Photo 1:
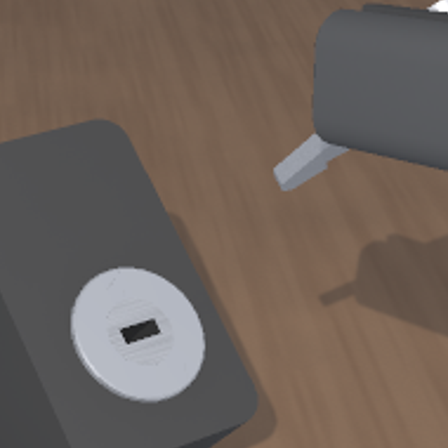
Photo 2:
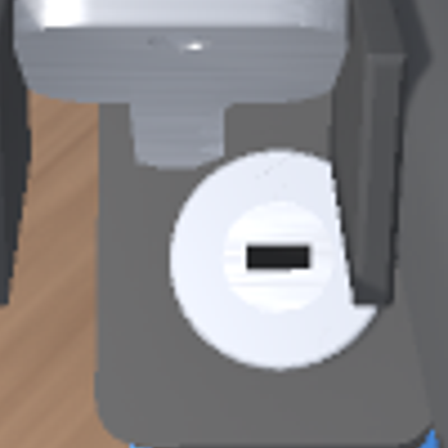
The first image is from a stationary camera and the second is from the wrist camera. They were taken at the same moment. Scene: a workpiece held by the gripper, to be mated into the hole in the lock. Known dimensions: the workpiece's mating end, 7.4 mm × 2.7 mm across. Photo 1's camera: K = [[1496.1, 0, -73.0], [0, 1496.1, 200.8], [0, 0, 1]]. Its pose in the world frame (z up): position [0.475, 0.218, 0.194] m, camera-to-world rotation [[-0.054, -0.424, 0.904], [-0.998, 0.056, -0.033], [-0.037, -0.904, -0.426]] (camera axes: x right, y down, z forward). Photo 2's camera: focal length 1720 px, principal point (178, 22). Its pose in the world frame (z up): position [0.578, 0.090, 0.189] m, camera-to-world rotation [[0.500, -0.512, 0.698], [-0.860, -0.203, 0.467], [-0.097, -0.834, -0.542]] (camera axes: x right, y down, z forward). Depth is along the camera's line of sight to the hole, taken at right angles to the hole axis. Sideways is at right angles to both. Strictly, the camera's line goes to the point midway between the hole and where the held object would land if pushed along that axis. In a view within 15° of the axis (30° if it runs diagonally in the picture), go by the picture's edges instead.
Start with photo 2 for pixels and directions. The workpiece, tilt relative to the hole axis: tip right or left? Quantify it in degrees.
Left, 7°
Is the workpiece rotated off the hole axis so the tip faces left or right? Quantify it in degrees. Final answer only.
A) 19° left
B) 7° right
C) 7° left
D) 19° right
C
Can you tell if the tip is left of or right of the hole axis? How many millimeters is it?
Left, 3.9 mm
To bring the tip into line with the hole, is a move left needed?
No
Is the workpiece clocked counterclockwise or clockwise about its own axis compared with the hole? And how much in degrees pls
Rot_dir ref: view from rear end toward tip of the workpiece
0°
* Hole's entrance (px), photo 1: (140, 331)
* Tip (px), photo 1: (283, 182)
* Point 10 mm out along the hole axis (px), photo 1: (162, 310)
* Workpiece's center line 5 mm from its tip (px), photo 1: (303, 165)
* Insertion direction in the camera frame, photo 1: [-0.28, 0.45, 0.85]
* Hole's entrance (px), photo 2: (278, 257)
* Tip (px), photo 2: (180, 153)
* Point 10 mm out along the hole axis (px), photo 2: (271, 244)
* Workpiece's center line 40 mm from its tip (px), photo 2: (180, 28)
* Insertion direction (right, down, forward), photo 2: [0.13, 0.28, 0.95]
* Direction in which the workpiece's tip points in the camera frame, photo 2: [0.00, 0.27, 0.96]
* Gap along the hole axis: 61.6 mm
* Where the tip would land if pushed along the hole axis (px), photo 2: (245, 256)
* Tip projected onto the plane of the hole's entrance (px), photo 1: (122, 336)
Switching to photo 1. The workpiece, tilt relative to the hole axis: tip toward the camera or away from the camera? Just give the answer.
Toward
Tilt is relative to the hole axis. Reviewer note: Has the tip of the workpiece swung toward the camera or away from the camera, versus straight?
The tip has swung 7° toward the camera.
